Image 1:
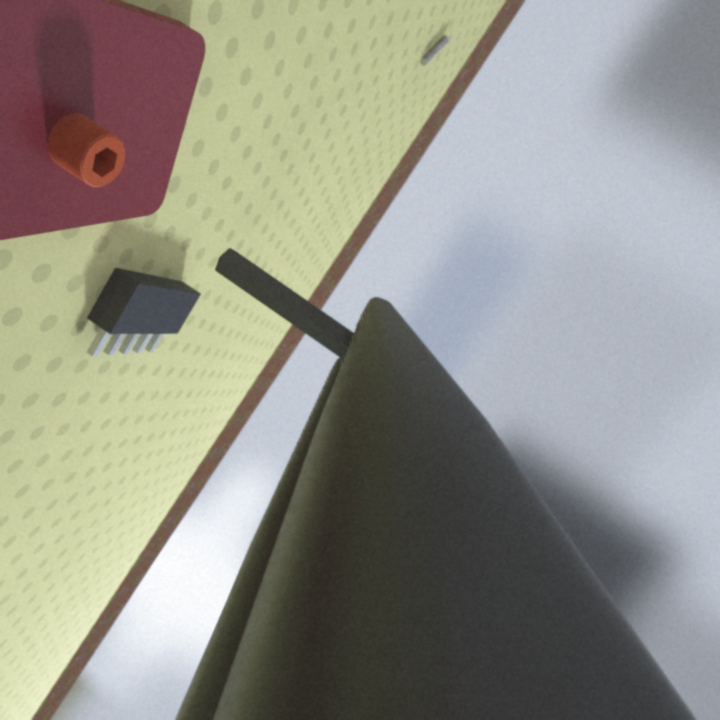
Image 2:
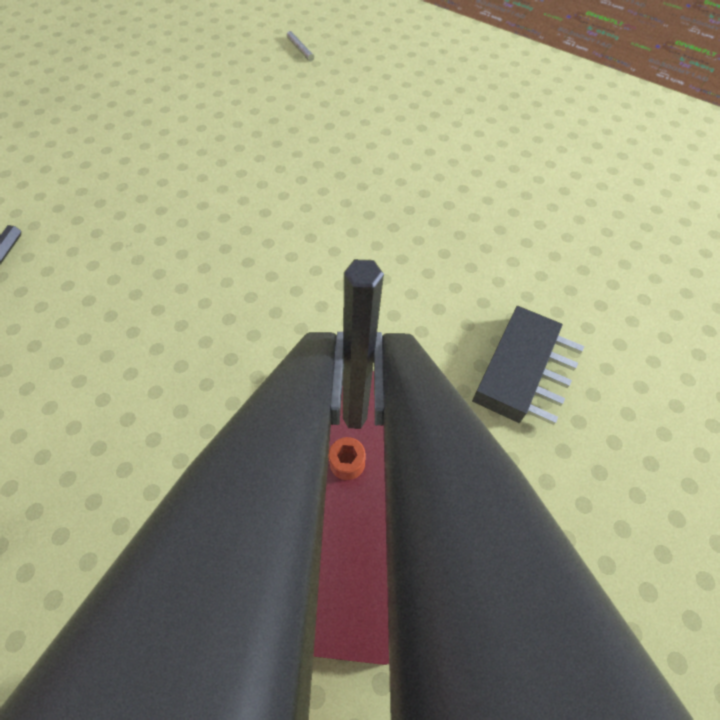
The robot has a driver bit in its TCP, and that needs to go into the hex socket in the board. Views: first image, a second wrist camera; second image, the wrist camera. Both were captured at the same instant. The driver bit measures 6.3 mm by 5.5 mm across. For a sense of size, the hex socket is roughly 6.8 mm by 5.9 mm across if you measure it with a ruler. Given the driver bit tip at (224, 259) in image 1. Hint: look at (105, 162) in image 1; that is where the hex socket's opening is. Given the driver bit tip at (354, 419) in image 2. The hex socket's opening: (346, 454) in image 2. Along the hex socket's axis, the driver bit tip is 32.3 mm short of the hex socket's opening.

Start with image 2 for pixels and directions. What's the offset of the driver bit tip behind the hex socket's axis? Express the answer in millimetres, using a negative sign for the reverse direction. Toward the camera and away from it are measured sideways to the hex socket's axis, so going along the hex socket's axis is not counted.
-2

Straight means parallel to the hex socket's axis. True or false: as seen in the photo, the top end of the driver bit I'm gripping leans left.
False

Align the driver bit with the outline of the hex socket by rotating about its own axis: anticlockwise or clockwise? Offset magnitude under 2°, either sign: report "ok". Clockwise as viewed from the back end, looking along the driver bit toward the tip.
Clockwise

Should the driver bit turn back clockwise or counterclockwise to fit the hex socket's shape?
clockwise

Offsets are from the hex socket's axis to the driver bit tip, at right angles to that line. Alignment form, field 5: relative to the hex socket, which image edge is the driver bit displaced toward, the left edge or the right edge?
Right edge

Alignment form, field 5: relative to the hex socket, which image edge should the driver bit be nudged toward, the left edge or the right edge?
Left edge
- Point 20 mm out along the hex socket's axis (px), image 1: (183, 213)
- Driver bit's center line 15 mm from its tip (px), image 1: (284, 301)
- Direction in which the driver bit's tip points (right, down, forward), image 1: [-0.82, -0.57, 0.05]
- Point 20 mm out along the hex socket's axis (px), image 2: (345, 430)
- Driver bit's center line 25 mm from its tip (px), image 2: (357, 372)
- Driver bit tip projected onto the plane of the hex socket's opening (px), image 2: (356, 459)
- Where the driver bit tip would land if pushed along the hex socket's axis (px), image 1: (96, 176)

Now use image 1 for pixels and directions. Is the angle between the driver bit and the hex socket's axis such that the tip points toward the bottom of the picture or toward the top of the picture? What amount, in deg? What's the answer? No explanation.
1° up
